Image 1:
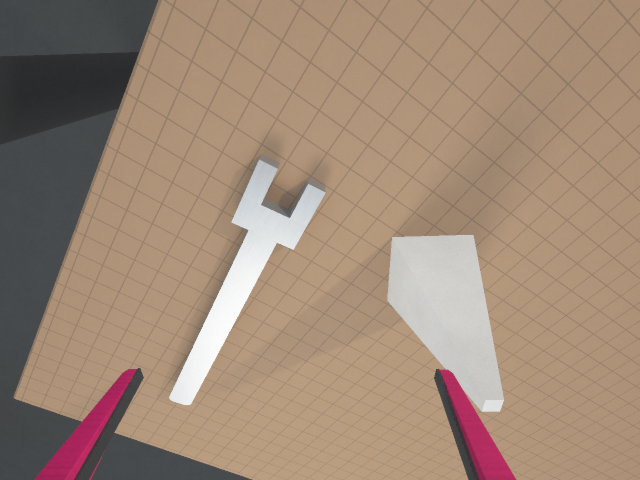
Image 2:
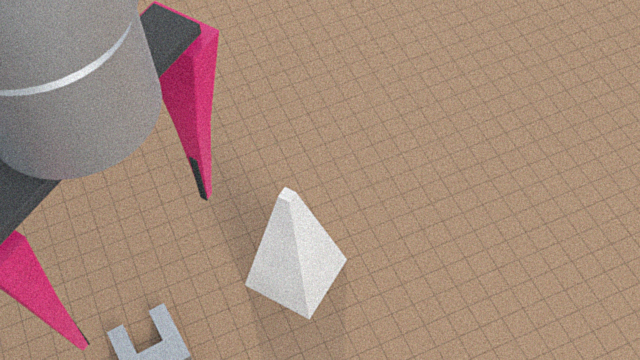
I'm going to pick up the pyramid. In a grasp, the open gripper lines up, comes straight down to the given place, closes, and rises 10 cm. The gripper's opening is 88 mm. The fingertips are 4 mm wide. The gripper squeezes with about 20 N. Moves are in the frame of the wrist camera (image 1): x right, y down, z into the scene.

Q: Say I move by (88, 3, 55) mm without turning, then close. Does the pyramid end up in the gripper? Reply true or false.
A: true

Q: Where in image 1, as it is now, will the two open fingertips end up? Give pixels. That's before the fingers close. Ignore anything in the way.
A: (393, 332) and (585, 332)

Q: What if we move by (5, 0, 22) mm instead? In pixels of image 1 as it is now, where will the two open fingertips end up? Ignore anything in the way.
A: (187, 349) and (428, 349)

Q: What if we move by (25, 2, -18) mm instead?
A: (206, 409) and (559, 410)

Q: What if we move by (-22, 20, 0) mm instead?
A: (68, 437) and (360, 438)

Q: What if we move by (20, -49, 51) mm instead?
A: (245, 220) and (442, 220)

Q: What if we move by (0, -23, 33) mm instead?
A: (185, 282) and (407, 282)

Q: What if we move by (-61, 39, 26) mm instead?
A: (14, 449) and (247, 449)

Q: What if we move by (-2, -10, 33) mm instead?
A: (179, 314) and (400, 315)
